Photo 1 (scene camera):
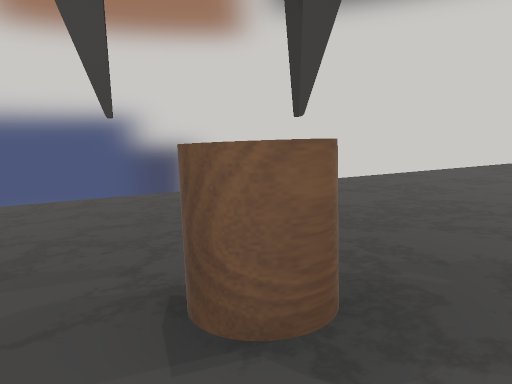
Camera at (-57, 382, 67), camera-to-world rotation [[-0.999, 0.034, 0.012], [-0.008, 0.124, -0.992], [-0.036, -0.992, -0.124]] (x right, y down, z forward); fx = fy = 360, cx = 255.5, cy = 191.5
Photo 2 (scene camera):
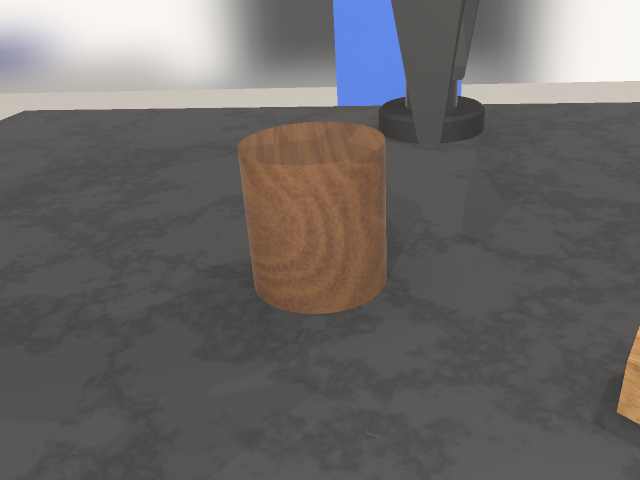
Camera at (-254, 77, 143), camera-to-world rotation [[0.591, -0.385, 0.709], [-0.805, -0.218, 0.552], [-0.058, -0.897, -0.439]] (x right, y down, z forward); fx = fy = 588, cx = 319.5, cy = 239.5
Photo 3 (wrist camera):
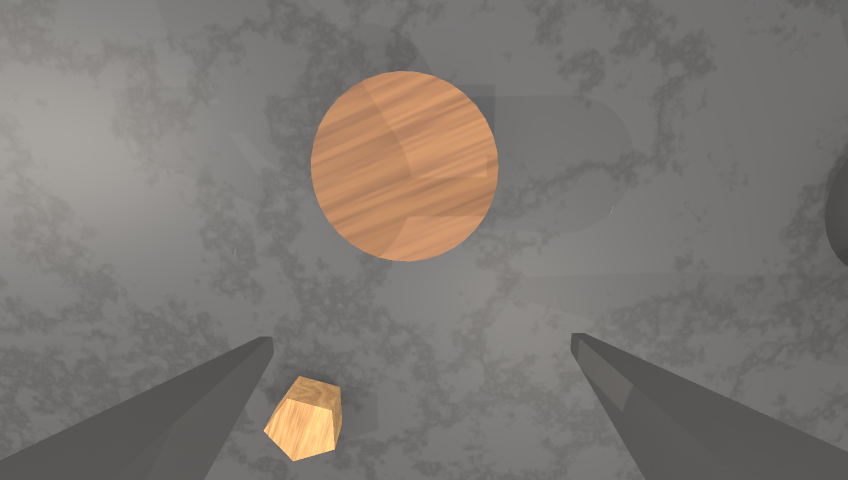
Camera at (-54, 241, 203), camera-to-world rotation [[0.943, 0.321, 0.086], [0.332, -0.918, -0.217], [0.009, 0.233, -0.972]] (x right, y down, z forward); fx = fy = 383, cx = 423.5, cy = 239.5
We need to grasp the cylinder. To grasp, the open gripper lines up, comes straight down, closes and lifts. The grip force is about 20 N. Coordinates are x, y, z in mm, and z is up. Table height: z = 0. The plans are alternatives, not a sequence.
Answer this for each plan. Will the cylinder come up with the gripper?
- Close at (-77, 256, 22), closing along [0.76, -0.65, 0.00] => No.
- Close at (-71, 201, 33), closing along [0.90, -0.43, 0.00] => No.
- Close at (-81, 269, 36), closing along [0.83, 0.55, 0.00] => No.
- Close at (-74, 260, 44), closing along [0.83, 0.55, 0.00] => No.
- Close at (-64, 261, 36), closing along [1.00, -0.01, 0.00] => No.
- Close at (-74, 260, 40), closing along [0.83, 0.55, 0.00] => No.
